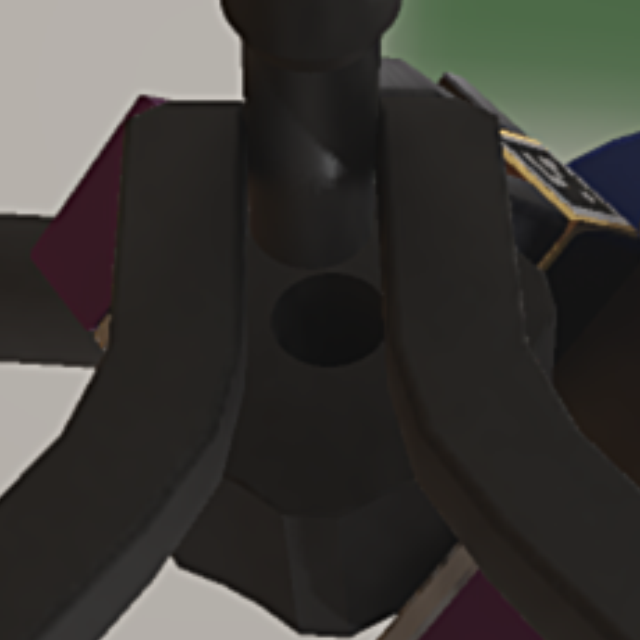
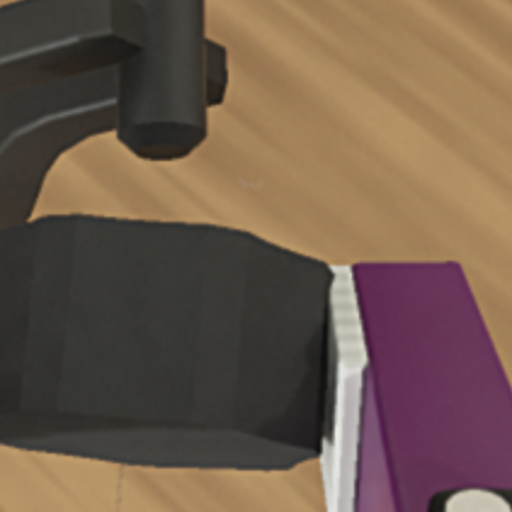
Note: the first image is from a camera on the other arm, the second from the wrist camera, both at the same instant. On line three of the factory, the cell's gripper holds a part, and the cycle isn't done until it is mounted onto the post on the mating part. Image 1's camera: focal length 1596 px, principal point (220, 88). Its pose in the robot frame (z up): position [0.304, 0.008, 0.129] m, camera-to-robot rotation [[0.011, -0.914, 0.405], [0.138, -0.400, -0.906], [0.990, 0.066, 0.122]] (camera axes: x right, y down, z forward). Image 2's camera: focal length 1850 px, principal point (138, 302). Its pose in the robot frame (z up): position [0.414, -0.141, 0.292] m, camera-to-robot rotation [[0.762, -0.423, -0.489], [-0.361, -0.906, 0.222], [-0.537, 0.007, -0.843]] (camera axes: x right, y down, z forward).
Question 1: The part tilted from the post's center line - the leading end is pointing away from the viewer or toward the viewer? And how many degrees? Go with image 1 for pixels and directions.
Away, 5.0°
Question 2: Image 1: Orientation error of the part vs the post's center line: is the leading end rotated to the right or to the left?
Left
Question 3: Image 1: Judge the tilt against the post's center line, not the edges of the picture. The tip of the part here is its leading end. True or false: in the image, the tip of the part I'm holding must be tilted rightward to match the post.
True
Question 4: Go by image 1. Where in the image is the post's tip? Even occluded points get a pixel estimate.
(310, 232)
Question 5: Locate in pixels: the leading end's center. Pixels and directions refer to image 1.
(330, 318)
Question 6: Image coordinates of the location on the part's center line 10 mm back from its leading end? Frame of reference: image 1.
(337, 400)
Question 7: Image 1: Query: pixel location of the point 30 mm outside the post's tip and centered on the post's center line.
(311, 451)
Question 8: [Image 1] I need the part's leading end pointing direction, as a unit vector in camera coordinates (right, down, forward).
[-0.10, -0.72, -0.68]
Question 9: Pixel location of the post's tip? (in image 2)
(162, 153)
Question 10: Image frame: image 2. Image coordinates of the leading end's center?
(153, 261)
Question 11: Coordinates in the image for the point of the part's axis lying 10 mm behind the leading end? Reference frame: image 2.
(143, 372)
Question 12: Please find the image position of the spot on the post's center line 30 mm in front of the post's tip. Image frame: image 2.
(167, 484)
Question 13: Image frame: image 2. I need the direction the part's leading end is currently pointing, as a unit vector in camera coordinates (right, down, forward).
[0.10, -0.97, 0.21]
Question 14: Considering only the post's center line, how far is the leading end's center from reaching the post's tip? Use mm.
10 mm
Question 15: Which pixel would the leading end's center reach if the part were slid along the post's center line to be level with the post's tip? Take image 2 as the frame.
(152, 149)
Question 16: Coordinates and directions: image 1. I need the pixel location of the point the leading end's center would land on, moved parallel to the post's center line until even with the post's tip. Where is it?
(331, 233)
